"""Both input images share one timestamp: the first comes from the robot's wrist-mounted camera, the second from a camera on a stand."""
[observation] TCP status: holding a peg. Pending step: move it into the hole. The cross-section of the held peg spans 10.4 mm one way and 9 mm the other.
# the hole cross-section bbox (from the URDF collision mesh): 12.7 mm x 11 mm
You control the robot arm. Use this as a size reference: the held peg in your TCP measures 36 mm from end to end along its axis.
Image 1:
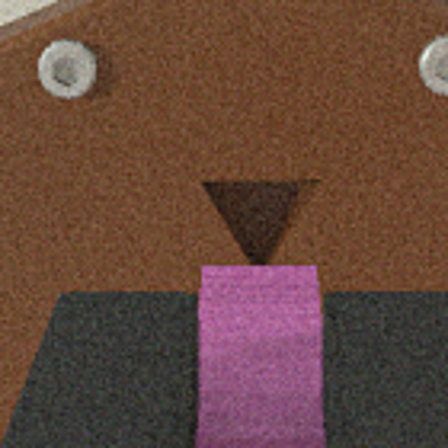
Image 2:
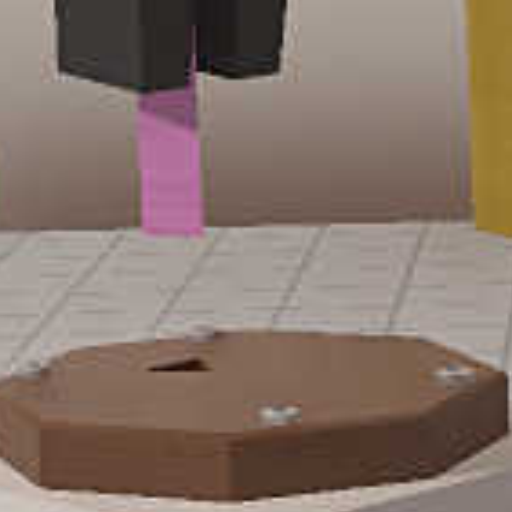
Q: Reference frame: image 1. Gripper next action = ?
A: It's lined up and straight, so slide it straight in.
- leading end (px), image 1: [259, 295]
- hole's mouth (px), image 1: [260, 214]
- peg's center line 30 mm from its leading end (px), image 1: [260, 440]
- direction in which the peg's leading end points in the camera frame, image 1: [0.05, -0.44, 0.90]
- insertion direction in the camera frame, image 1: [0.05, -0.44, 0.90]
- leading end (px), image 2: [178, 233]
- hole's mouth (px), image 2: [184, 366]
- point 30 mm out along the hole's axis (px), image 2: [176, 190]
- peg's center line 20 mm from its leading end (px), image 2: [173, 114]
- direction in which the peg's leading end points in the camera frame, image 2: [0.06, 0.99, 0.15]
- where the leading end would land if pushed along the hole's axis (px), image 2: [185, 366]
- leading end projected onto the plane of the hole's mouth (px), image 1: [259, 215]
